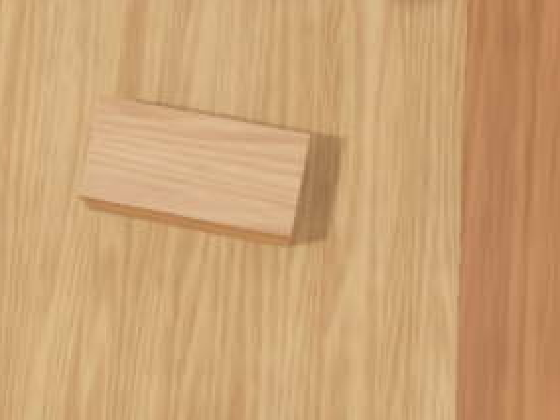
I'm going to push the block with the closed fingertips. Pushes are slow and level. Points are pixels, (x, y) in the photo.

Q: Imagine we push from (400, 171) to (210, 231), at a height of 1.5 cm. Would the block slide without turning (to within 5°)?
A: No
